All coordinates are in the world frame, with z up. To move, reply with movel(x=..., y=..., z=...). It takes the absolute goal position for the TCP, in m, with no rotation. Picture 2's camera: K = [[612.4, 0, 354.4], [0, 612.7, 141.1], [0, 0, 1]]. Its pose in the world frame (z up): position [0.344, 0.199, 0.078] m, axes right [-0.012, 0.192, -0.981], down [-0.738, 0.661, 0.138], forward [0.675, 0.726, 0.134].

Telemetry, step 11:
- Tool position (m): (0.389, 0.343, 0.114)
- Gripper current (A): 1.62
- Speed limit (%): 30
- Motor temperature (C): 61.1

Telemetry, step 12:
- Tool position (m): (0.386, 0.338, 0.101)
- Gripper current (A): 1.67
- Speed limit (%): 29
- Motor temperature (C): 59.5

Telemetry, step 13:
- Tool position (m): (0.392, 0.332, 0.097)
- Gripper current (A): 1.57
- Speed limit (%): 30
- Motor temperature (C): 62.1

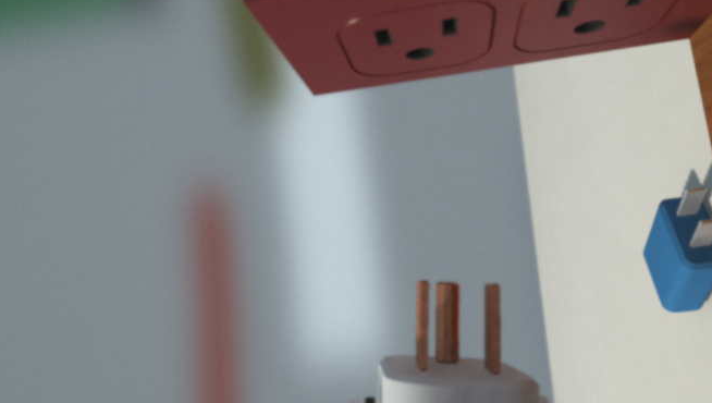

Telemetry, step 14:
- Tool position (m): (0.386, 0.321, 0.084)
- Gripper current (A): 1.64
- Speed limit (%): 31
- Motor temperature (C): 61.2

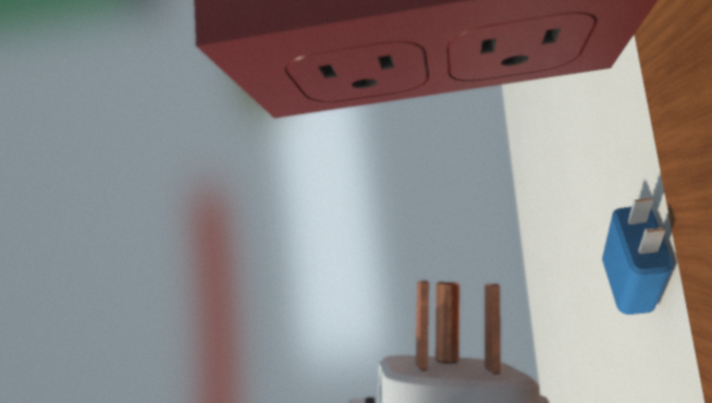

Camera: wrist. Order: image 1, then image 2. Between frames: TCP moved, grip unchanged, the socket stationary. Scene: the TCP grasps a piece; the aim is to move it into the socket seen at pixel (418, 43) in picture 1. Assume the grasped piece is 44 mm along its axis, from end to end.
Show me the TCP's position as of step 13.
(0.392, 0.332, 0.097)
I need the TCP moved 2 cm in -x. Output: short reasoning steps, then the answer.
Now at (0.386, 0.321, 0.084)
Move by (-0.020, 0.000, 0.000)
x: 0.386 - 0.020 = 0.366
y: 0.321 + 0.000 = 0.321
z: 0.084 + 0.000 = 0.084
So: movel(x=0.366, y=0.321, z=0.084)
